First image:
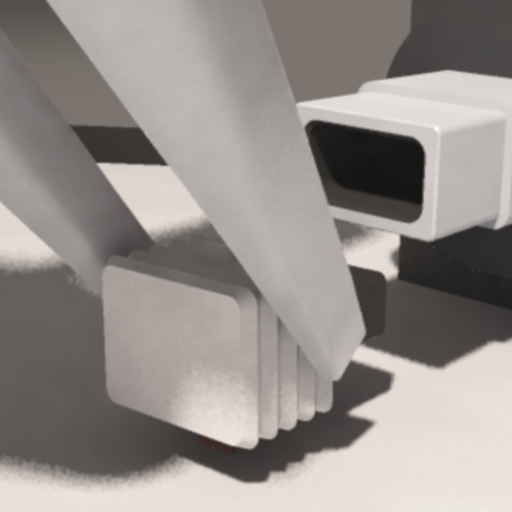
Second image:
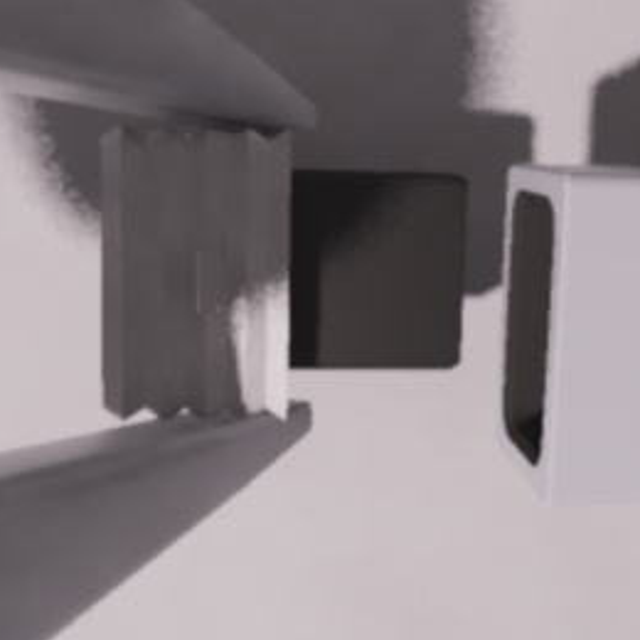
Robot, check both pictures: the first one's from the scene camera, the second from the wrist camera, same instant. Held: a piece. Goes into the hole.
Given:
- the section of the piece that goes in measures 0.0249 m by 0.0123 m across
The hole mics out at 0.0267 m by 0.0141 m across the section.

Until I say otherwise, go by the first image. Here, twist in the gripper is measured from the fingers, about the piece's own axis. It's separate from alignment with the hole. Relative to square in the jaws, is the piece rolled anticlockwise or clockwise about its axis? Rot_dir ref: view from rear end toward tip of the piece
Clockwise
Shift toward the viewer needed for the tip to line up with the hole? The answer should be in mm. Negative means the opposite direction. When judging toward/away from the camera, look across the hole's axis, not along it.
12.0
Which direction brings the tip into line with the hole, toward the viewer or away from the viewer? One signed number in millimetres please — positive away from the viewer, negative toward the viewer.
-12.0
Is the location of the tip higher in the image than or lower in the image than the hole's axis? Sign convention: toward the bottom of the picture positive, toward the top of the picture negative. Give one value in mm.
20.3
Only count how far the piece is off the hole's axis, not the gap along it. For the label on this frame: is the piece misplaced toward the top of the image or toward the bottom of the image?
Bottom
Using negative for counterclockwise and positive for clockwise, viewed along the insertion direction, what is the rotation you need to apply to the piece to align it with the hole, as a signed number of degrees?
+2.1°
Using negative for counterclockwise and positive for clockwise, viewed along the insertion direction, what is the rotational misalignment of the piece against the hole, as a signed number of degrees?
-2.1°
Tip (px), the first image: (335, 291)
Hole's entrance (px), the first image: (360, 170)
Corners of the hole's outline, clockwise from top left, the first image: (306, 122), (421, 143), (417, 220), (304, 194)
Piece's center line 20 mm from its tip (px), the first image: (265, 317)
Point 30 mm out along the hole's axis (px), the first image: (250, 197)
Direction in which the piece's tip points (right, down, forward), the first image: [0.60, -0.16, 0.78]
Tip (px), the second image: (454, 268)
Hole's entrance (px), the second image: (526, 324)
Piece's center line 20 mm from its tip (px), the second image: (300, 267)
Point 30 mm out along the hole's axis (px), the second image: (245, 323)
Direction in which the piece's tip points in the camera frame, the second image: [0.99, 0.01, 0.16]
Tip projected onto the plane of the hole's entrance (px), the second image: (476, 269)
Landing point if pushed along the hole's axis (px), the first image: (345, 287)
